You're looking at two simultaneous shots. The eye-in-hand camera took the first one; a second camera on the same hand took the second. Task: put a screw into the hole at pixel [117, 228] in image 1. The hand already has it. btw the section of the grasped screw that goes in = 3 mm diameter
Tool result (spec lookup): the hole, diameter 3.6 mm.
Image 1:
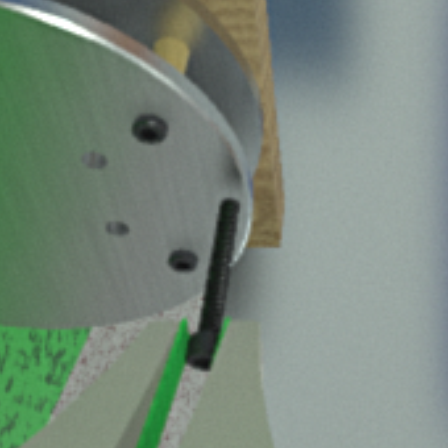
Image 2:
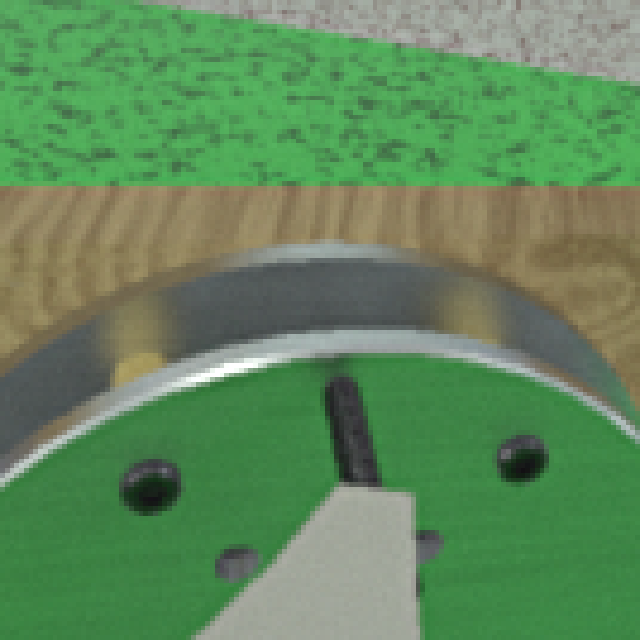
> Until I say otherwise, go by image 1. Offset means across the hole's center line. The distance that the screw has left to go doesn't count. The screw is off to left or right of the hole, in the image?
Right
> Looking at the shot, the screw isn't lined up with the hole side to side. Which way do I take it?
Left
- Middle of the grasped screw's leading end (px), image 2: (340, 389)
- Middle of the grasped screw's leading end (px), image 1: (230, 203)
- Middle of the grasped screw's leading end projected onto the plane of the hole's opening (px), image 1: (232, 192)
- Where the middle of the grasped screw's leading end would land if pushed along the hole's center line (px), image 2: (336, 375)
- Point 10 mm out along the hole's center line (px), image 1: (101, 287)
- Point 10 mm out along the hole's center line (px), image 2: (447, 626)
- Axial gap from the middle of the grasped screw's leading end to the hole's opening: 2 mm
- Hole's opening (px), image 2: (423, 546)
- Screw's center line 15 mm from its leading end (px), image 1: (214, 296)
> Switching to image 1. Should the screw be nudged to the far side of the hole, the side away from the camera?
Yes
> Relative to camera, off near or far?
Near
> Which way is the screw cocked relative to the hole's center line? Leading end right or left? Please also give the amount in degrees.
0 deg
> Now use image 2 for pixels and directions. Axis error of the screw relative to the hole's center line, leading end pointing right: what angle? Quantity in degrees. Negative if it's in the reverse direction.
1
